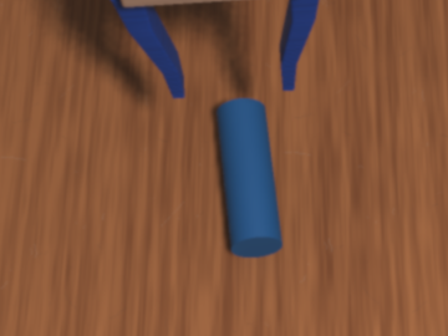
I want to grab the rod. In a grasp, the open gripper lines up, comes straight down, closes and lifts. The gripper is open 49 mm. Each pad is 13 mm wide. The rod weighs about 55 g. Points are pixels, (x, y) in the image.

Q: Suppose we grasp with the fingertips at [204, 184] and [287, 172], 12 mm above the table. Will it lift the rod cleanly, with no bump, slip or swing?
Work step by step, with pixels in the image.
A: Way in: clear.
The fingers overlap it by 17 mm from their tips.
Width at the pads: 29 mm
Once gripped, the pads press on it head-on.
Weight: about 55 g
Center of mass: [248, 177], 1 mm horizontally from the middle of where it's gripped
The pads can hold that.
Answer: Yes.
